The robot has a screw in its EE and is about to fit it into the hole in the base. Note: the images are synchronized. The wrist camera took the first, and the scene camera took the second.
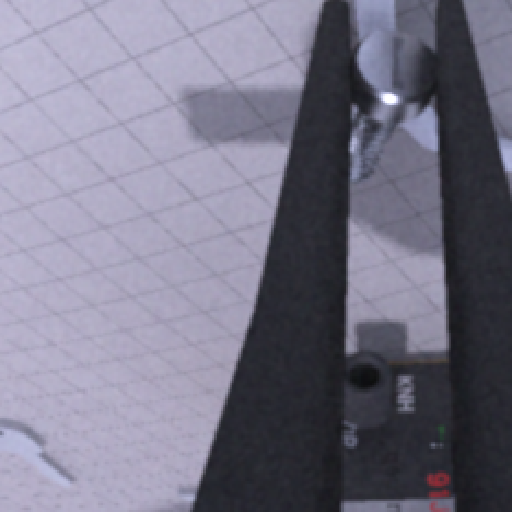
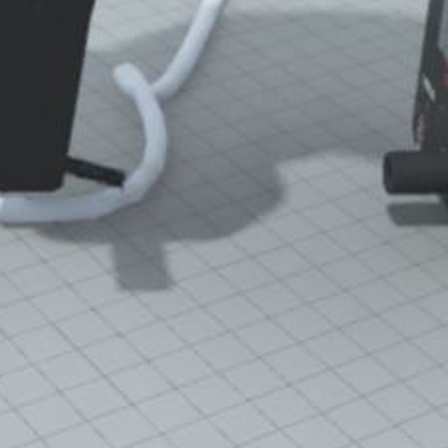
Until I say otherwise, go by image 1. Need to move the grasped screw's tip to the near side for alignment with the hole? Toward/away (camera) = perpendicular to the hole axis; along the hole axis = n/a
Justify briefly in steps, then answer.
Image 1: leading end at (354, 166), hole at (364, 372)
Image 2: leading end at (125, 181), hole at (387, 173)
Let g be the gap along the axis, d the offset away from image 1's camera, and s the offset to the right in image 1
s ≈ 0.6 mm
In image 1 it looks 30.5 mm out along the axis: 0.46 g + 0.89 d = 30.5
In image 2 it looks 62.2 mm out along the axis: 0.96 g + 0.13 d + 0.23 s = 62.2
Solving: g = 64.5 mm, d = 0.9 mm
Answer: Yes
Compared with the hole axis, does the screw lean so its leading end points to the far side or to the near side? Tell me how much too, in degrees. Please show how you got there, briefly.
Leading end at (354, 166)
20 mm back along its center line: (385, 94)
If it were straight, that would be at (348, 69)
The difference has a component of 21.9 px to the near side
At about 5.27 px/mm, that's 21.9 / 5.27 = 4.2 mm
Its rear end leans asin(4.2 / 20) = 12° that way, so its leading end points to the far side
Answer: Far side, 12 deg
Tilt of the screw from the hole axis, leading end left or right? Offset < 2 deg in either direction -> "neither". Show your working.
Leading end at (354, 166)
20 mm back along its center line: (385, 94)
If it were straight, that would be at (348, 69)
The difference has a component of 34.4 px right
At about 7.64 px/mm, that's 34.4 / 7.64 = 4.5 mm
Its rear end leans asin(4.5 / 20) = 13° that way, so its leading end points left
Answer: Left
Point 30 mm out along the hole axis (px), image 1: (358, 296)
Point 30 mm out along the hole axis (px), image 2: (266, 175)
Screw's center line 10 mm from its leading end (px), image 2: (85, 169)
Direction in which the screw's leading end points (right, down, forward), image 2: [0.96, 0.27, 0.03]
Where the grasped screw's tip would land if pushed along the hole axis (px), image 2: (386, 176)
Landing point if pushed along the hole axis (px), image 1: (367, 367)
